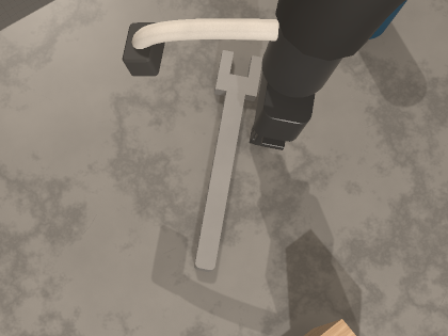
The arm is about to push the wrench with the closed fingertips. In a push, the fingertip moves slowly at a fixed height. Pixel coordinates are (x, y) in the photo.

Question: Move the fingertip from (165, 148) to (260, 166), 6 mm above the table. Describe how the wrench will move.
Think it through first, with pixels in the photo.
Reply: In the photo, it goes mostly right.
The center of mass is at (225, 149).
The push's line passes below the center of mass.
Pushing right, below the center of mass, turns it counterclockwise.
Answer: It slides, and turns counterclockwise by about 20° (seen from above).
